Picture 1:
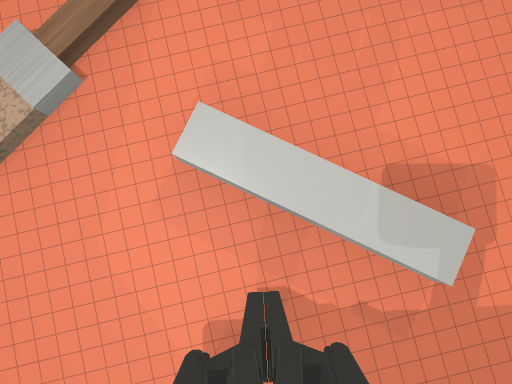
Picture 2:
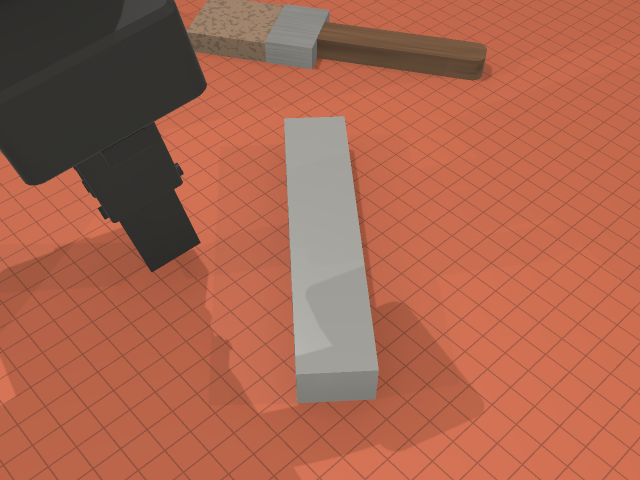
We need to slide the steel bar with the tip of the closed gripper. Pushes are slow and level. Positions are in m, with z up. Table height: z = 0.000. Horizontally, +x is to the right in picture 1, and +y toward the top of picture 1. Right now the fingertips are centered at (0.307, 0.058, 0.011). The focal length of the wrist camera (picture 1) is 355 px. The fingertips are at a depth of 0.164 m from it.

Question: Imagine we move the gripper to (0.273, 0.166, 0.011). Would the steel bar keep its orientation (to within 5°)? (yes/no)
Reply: no

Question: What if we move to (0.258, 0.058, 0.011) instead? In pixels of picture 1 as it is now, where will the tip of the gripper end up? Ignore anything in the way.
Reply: (158, 314)
